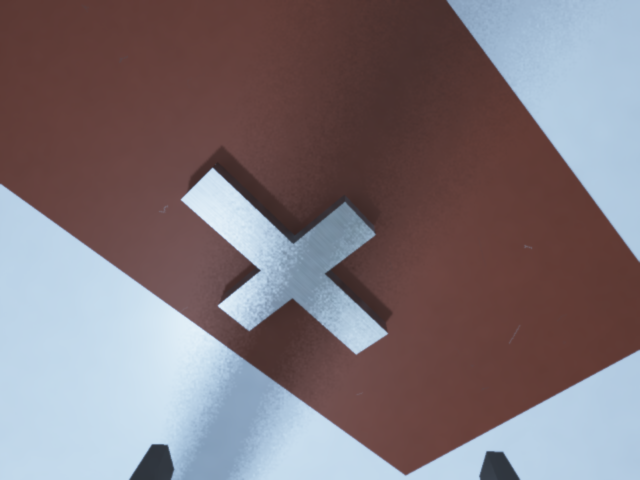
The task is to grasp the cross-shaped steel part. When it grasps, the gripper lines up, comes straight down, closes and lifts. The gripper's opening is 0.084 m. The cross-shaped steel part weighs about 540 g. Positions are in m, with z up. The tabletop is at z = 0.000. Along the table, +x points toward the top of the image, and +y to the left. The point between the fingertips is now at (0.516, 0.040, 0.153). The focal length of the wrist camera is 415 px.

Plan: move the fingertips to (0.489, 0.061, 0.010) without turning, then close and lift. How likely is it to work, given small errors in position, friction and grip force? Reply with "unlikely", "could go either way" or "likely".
could go either way
